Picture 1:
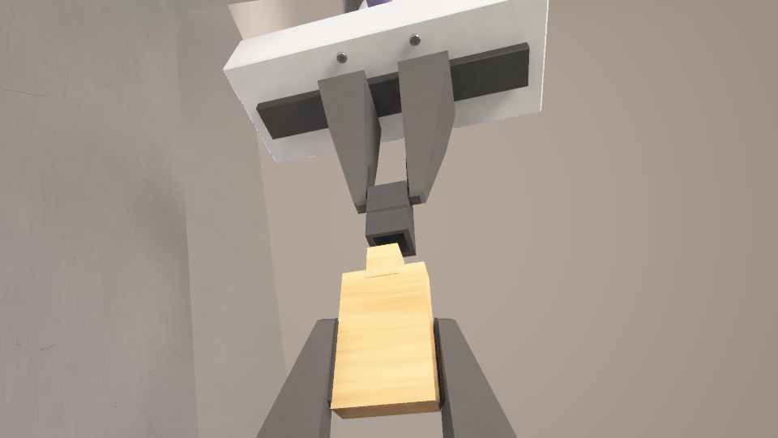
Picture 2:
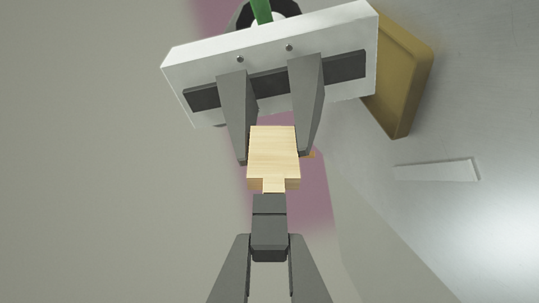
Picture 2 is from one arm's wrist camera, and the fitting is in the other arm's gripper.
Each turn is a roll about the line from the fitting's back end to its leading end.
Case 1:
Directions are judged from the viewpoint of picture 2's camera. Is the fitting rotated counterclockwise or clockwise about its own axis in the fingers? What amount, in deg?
Clockwise, 13.9 deg
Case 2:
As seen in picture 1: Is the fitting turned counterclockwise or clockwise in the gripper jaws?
Counterclockwise
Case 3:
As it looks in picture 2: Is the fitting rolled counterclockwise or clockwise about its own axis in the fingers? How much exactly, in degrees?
Clockwise, 13.9 deg
